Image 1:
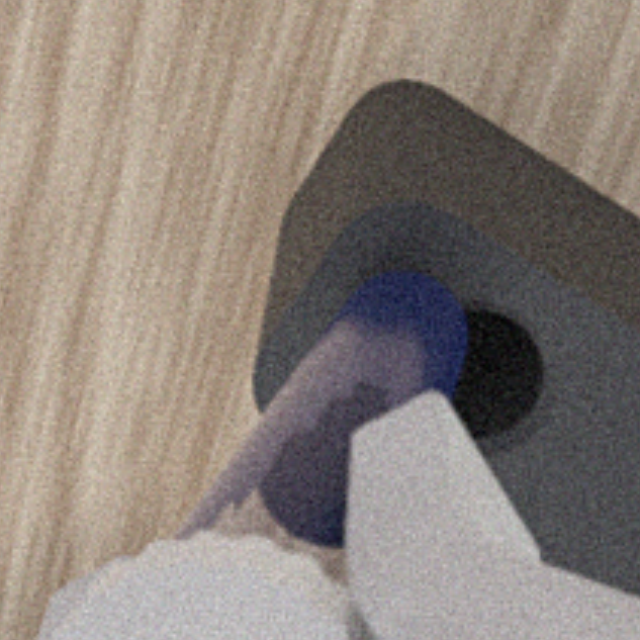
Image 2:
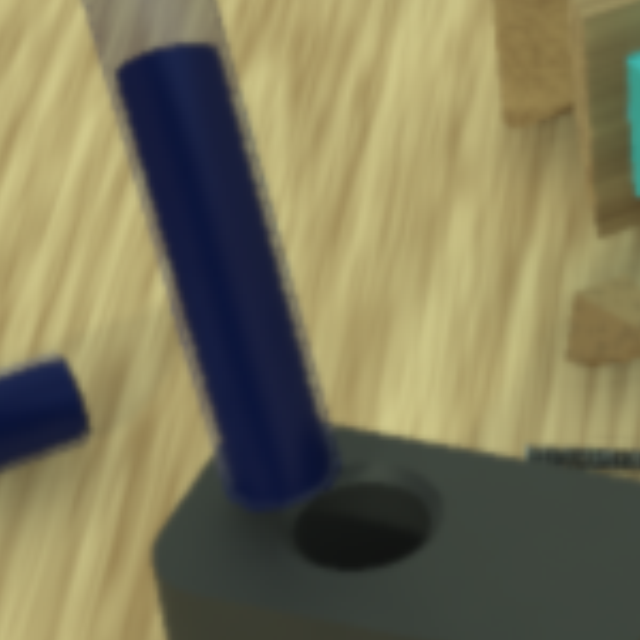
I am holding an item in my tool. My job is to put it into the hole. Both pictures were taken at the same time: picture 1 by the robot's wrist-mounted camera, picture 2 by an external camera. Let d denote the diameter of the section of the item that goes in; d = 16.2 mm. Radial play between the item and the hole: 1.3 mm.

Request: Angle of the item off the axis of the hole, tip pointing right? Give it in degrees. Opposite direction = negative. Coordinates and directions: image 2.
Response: +7
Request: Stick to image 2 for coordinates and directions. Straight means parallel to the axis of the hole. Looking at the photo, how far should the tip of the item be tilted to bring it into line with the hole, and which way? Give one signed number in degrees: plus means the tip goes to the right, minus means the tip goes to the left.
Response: -7°
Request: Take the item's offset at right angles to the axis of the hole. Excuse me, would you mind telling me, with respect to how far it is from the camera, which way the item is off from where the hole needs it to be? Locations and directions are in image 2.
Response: Too far from the camera
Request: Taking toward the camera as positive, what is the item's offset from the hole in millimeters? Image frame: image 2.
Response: -7 mm
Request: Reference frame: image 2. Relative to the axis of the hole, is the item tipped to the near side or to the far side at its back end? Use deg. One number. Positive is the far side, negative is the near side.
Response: +12
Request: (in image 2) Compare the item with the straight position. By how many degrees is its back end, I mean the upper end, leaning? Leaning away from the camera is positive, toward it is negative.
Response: +12°
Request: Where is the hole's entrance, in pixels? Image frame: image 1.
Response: [472, 382]
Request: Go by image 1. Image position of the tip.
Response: [403, 333]
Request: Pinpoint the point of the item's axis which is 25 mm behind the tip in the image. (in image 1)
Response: [381, 377]
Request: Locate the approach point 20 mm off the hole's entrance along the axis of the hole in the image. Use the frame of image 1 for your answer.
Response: [478, 456]
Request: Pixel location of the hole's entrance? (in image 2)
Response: [360, 516]
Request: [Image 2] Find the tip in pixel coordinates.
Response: [285, 483]
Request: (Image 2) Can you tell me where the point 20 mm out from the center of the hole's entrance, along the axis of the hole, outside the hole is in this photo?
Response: [346, 403]
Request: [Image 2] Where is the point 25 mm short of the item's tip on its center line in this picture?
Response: [240, 325]
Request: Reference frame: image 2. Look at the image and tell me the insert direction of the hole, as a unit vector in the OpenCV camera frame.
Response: [-0.02, 0.79, 0.61]
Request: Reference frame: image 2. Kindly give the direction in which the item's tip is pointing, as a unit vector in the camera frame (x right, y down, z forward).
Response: [0.14, 0.88, 0.46]
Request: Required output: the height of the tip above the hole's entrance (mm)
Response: 2
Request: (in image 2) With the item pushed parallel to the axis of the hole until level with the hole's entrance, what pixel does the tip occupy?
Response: [286, 493]
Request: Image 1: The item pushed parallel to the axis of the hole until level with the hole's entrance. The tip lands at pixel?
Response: [403, 327]
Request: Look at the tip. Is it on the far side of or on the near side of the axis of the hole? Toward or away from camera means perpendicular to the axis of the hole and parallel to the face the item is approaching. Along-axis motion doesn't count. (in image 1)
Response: Near side
